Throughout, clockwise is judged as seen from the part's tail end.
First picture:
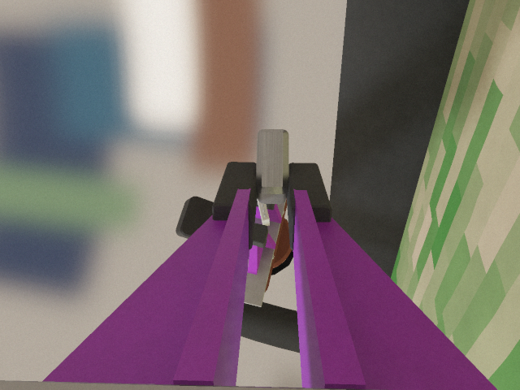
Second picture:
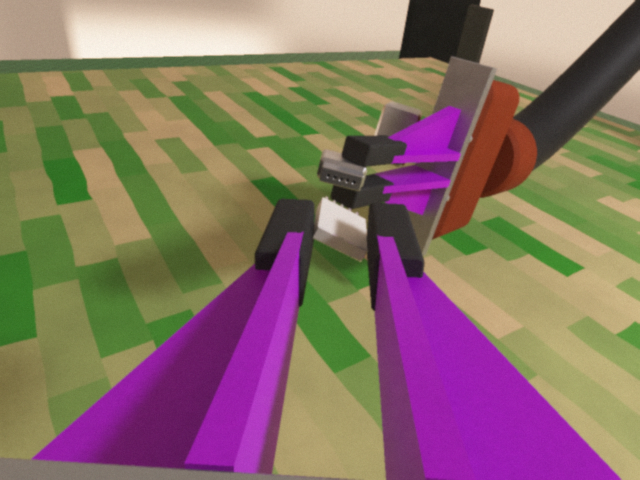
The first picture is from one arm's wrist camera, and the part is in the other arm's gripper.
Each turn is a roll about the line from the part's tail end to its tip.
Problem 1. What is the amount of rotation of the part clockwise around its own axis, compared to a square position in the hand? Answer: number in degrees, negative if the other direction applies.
26
